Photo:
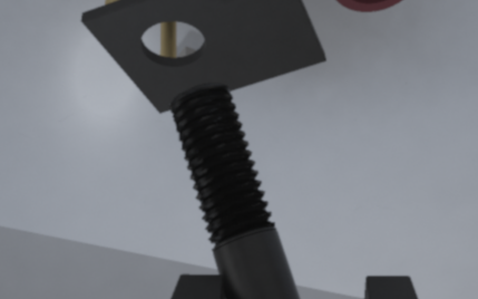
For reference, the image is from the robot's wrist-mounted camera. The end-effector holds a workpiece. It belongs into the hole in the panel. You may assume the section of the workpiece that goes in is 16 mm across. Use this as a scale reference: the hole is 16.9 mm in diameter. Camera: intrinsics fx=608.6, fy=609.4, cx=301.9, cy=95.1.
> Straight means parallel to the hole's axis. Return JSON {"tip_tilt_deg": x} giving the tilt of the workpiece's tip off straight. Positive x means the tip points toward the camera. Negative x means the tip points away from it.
{"tip_tilt_deg": 16.6}

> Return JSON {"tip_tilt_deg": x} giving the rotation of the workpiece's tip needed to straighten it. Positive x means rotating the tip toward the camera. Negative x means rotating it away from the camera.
{"tip_tilt_deg": -16.6}

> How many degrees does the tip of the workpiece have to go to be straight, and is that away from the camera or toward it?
16.6°, away from the camera

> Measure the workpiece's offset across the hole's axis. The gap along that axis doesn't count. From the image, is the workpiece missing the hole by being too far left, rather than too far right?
No

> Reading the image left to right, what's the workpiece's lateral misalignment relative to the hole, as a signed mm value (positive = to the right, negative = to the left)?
+6.4 mm

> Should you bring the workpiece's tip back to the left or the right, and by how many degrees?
The right, 14.6°

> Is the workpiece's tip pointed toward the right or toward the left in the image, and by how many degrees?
Toward the left, 14.6°

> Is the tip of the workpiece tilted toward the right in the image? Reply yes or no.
no
